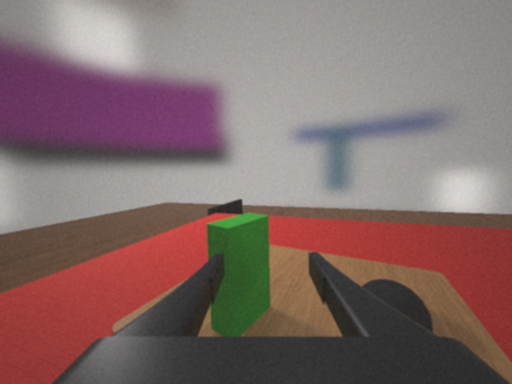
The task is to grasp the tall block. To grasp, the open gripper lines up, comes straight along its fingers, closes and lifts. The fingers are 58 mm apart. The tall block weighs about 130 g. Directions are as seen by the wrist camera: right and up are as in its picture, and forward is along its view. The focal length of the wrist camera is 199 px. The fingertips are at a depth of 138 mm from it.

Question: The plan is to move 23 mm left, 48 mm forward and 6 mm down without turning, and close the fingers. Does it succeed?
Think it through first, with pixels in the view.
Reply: Open fingertips: (207, 251) and (269, 250)
Their height above the table: 69 mm
Way in: clear.
The fingers overlap it by 28 mm from their tips.
Width at the pads: 40 mm
Once gripped, the pads press on it about 5° from head-on.
Weight: about 130 g
Center of mass: (241, 269)
The pads can hold that.
Answer: Yes.
